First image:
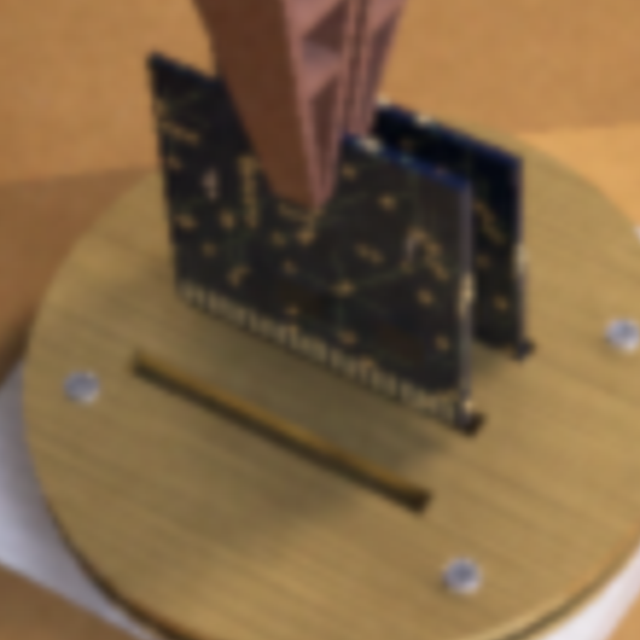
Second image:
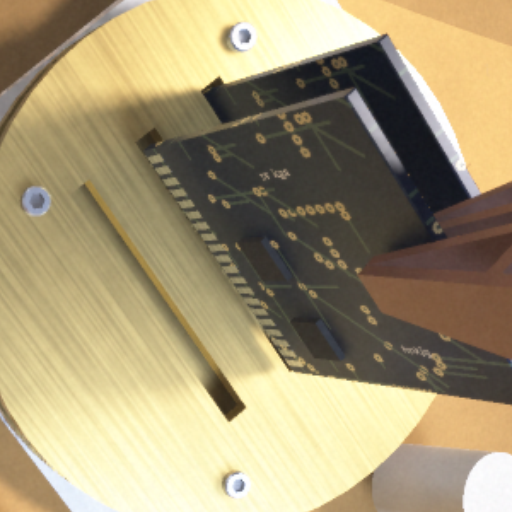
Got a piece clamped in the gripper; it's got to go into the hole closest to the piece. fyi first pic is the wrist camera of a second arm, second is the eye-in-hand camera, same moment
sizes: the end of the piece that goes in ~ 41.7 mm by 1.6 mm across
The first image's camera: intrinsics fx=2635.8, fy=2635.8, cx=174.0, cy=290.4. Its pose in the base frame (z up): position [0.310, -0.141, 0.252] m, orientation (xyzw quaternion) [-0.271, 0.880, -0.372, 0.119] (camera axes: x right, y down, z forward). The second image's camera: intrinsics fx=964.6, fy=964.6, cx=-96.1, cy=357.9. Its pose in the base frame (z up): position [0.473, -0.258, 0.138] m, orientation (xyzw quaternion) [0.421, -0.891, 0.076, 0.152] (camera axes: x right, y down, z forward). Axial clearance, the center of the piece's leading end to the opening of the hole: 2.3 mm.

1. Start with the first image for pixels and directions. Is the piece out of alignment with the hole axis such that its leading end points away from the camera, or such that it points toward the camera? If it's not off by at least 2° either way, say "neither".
toward
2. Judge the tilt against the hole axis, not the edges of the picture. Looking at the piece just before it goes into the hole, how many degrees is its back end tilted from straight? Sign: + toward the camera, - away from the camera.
-3°
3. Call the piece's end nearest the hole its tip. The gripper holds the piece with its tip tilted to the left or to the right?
The tip is tilted to the left.
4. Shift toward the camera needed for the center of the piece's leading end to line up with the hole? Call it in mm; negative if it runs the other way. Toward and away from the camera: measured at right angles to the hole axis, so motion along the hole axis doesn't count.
-1
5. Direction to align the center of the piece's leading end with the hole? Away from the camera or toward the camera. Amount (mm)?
1 mm away
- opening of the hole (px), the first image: (328, 356)
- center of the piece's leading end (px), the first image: (320, 357)
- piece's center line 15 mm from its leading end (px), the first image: (314, 280)
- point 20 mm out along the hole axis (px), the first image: (315, 261)
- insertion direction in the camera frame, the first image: [0.12, 0.59, 0.80]
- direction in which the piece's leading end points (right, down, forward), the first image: [0.08, 0.63, 0.77]
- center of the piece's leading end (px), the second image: (223, 261)
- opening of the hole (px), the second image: (224, 253)
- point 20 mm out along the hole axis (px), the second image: (301, 255)
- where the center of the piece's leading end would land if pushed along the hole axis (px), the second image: (215, 261)
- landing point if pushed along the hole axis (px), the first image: (321, 367)
